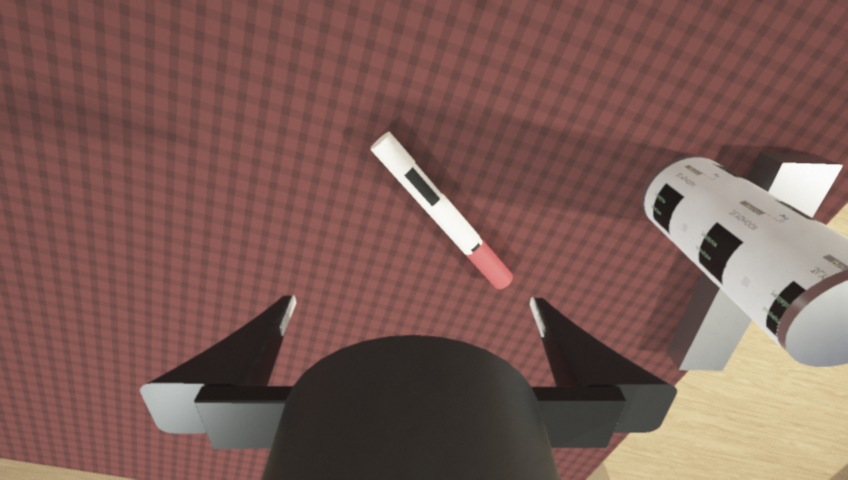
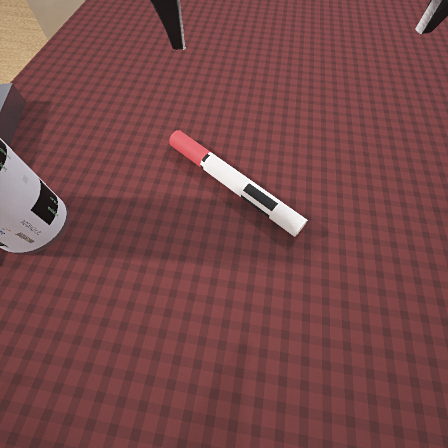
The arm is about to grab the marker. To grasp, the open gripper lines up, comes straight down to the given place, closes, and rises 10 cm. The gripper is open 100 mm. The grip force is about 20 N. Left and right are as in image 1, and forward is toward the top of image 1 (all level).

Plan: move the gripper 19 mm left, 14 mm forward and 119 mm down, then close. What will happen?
A finger catches its edge, and pushes it aside.
